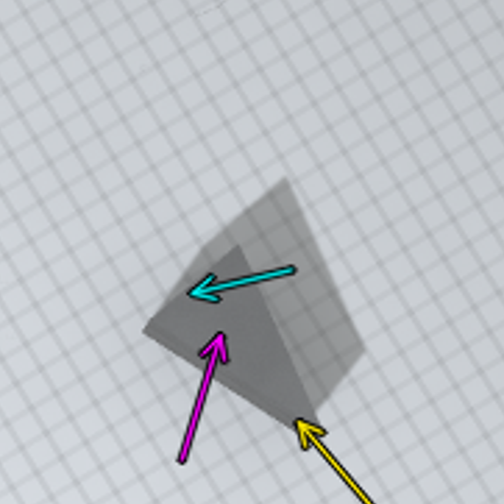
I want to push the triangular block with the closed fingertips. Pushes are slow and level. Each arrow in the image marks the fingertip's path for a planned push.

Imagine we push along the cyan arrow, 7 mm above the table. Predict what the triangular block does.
It slides, and turns counterclockwise by about 45° (seen from above).
